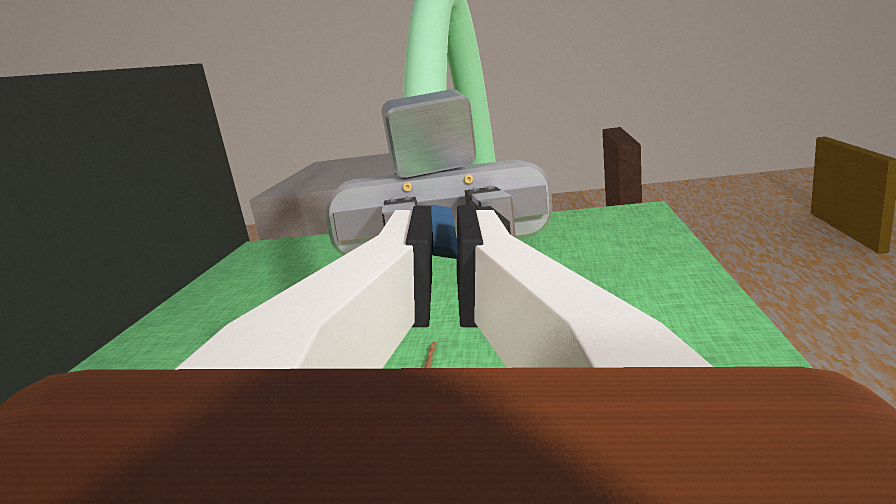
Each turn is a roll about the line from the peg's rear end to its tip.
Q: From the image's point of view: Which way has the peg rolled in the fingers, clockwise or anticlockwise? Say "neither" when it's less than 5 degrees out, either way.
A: clockwise
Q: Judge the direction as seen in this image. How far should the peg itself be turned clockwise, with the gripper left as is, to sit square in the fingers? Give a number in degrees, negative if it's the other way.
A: -10.1
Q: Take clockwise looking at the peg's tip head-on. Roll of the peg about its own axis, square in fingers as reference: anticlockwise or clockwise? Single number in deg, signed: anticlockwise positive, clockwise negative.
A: 10.1
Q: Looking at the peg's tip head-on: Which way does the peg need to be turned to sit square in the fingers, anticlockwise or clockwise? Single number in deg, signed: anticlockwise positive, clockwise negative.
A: -10.1
